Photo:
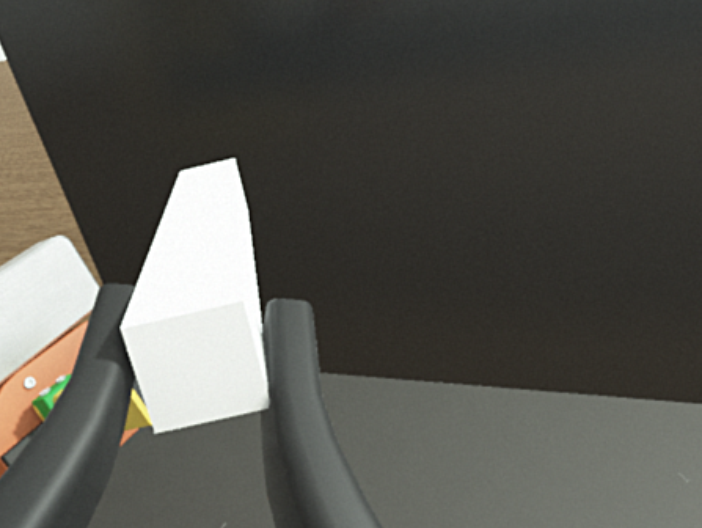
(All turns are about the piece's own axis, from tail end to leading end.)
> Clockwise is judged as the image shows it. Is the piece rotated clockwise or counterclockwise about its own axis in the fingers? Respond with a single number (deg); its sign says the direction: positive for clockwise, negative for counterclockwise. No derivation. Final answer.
-19

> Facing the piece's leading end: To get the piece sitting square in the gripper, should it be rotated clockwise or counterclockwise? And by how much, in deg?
counterclockwise, 19°
